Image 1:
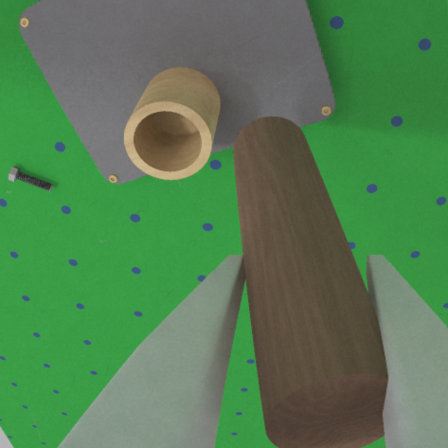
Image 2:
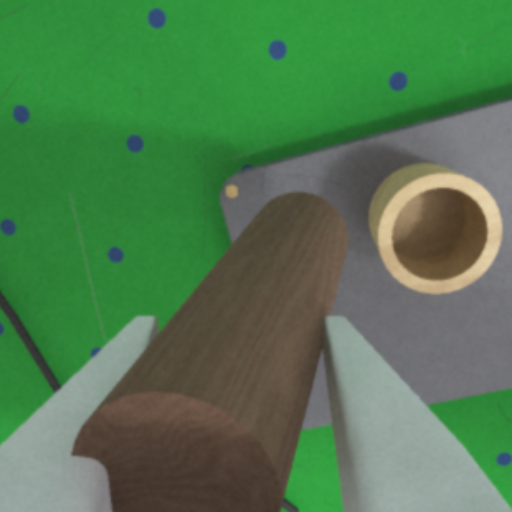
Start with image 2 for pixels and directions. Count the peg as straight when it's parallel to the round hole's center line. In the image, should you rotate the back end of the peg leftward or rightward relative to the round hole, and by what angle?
Rightward, 6°
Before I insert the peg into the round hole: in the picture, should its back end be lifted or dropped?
Lifted
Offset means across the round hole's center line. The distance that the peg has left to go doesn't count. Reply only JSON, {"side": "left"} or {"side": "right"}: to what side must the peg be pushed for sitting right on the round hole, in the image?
{"side": "right"}
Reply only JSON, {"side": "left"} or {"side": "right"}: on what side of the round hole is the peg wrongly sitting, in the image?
{"side": "left"}
